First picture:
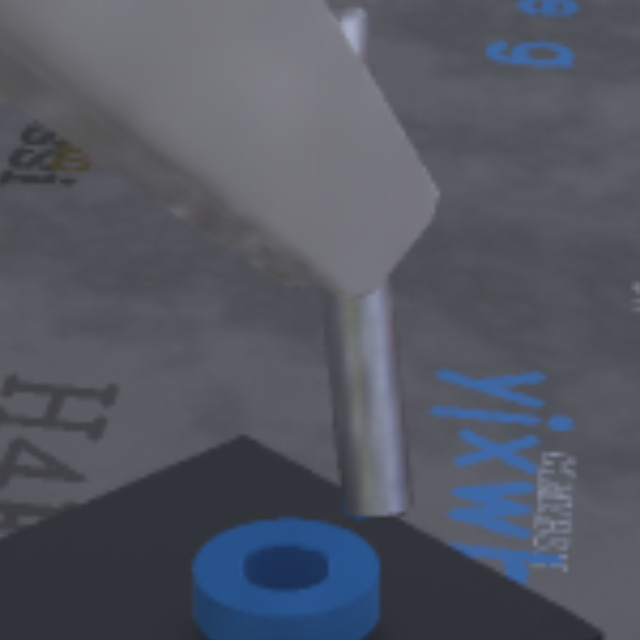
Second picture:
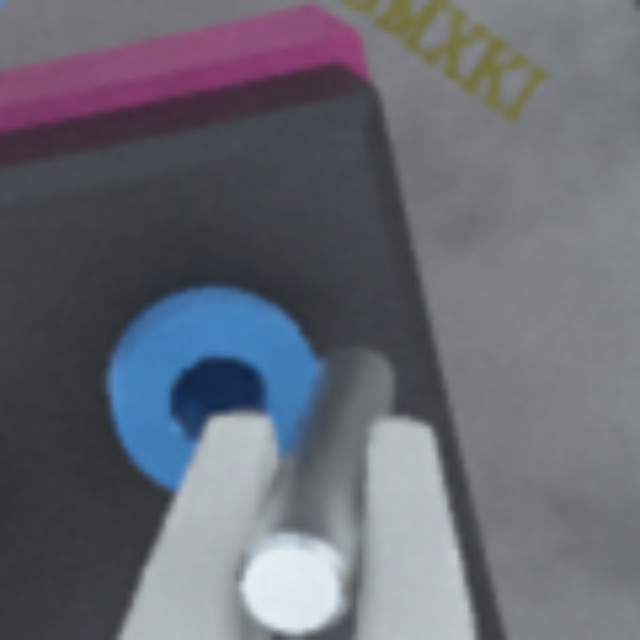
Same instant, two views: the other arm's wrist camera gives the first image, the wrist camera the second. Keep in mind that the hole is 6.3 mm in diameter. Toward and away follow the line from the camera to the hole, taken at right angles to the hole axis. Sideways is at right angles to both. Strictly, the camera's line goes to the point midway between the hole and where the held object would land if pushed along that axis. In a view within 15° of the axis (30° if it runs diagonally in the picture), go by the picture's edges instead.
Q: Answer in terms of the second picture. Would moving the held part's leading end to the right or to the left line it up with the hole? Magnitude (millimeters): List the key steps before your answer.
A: Tip at [355, 383], hole at [220, 403]
Gap along the axis ≈ 7.1 mm
Pushed straight in, it lands at [333, 349]
Its miss has a component of 125.7 px to the right
Scale that way ≈ 15.74 px/mm
Offset = 125.7 / 15.74 = 8.0 mm
So: 8.0 mm left

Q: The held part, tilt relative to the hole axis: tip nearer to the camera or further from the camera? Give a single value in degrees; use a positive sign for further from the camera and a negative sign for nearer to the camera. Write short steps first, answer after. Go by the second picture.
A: Tip at [355, 383]
30 mm back along its center line: [301, 557]
If it were straight, that would be at [484, 578]
The difference has a component of 86.3 px nearer to the camera
At about 19.85 px/mm, that's 86.3 / 19.85 = 4.3 mm
Its rear end leans asin(4.3 / 30) = 8° that way, so its tip points further from the camera
So: 8

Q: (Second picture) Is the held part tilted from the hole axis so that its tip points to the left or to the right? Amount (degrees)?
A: 13 degrees right

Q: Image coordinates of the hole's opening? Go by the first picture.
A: [285, 566]

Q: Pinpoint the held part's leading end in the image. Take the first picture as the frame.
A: [378, 512]

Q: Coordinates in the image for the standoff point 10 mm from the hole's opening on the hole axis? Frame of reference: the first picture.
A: [283, 444]

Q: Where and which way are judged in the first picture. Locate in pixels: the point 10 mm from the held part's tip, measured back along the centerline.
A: [364, 371]

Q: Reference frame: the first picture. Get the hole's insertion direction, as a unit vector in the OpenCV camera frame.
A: [0.09, 0.85, 0.52]

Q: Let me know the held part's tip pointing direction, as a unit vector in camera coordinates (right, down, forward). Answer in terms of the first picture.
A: [0.14, 0.95, 0.27]

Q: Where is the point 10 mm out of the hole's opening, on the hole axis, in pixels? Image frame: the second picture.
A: [240, 456]

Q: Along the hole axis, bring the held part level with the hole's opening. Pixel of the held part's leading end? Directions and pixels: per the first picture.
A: [378, 600]

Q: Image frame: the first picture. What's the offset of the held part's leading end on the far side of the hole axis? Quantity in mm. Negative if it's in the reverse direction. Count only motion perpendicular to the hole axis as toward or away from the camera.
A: -4.7
